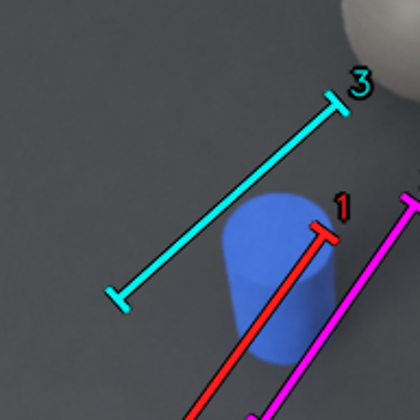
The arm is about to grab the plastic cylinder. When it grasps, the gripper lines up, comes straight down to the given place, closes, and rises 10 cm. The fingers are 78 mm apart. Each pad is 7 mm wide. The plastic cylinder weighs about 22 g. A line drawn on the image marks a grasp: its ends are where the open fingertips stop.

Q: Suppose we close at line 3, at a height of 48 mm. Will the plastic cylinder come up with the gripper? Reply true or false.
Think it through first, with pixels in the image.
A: Open fingertips: (117, 299) and (337, 103)
Way in: clear.
Between the pads: nothing. They close 7 mm short of it.
Answer: false
